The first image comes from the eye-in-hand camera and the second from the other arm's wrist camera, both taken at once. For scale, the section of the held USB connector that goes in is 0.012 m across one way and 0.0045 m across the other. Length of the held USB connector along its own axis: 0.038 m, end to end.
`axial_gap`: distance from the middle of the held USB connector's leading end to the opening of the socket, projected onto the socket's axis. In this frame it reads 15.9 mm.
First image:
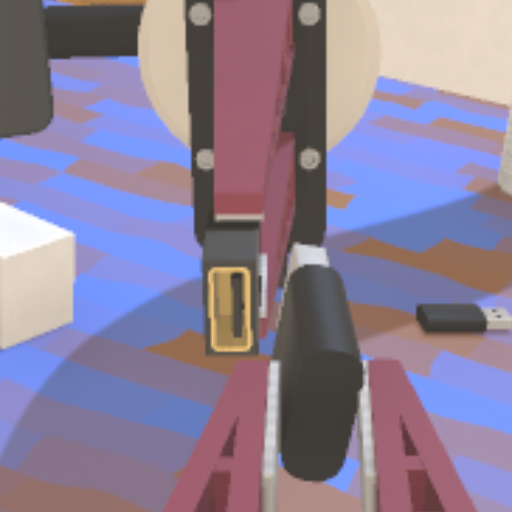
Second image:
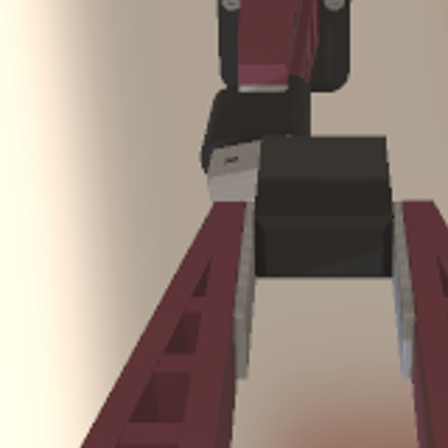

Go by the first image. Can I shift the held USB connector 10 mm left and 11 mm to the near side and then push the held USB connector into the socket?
No. That move goes the wrong way. Tilt the held USB connector's rear end 3° left, pivoting on its tip. Roll it 11° counterclockwise, as seen from its rear end. Shift the held USB connector 10 mm left and 11 mm to the far side. Then slide it straight in.
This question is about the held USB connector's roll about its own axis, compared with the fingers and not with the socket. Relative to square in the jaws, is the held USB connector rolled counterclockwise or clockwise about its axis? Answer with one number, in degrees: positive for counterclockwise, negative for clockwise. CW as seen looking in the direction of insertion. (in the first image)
-12
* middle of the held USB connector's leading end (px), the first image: (300, 286)
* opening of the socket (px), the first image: (230, 309)
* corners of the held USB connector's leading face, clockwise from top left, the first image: (293, 242), (326, 247), (308, 328), (276, 323)
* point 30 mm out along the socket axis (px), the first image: (220, 403)
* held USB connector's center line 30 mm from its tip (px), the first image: (317, 386)
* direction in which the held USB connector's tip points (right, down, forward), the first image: [-0.07, -0.47, 0.88]
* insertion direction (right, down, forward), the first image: [-0.01, -0.47, 0.88]
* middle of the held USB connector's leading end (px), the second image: (250, 185)
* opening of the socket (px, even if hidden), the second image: (323, 163)
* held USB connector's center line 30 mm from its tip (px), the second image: (259, 116)
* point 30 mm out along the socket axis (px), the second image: (323, 79)
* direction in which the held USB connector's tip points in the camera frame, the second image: [-0.02, 0.42, -0.91]
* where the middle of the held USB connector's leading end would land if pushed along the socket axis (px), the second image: (244, 237)
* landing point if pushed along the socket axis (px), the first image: (300, 244)
